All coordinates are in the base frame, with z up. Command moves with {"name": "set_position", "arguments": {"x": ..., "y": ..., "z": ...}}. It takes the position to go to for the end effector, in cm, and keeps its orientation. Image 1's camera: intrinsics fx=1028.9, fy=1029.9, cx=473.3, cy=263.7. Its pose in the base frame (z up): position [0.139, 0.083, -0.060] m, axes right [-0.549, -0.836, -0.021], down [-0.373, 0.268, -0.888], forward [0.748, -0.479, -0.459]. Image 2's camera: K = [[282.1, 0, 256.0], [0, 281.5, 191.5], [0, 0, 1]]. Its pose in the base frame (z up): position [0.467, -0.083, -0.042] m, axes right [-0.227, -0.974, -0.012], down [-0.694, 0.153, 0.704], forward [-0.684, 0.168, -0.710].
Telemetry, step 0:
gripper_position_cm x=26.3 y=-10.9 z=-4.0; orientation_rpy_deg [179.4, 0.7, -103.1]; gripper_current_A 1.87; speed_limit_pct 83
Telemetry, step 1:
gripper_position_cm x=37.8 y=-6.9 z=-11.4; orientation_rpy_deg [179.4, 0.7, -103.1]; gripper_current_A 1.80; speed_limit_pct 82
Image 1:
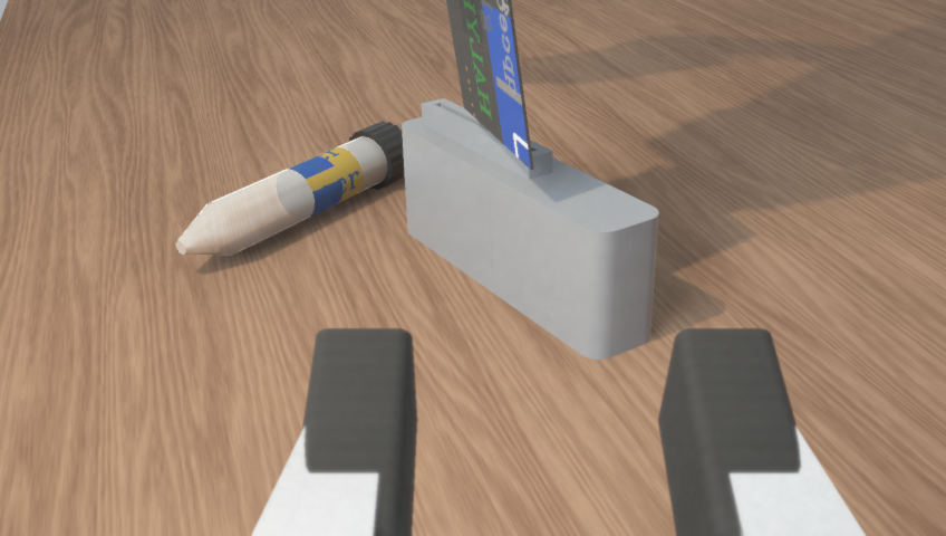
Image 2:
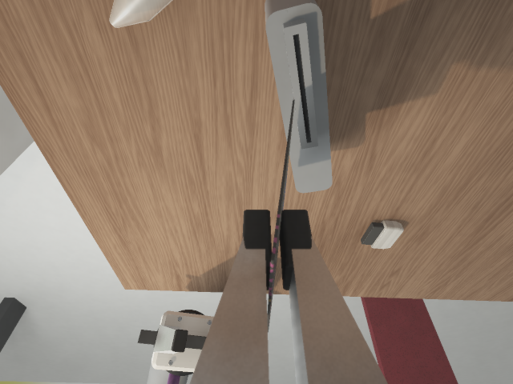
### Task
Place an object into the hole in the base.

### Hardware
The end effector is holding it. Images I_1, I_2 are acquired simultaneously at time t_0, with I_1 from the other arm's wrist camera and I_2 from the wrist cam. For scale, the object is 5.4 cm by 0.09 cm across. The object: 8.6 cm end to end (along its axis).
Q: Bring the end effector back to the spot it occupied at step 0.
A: {"name": "set_position", "arguments": {"x": 26.3, "y": -10.9, "z": -4.0}}
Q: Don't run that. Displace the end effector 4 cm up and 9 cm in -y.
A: {"name": "set_position", "arguments": {"x": 37.8, "y": -15.9, "z": -7.4}}
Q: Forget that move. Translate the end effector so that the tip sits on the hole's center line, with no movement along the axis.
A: {"name": "set_position", "arguments": {"x": 40.2, "y": -8.0, "z": -11.4}}
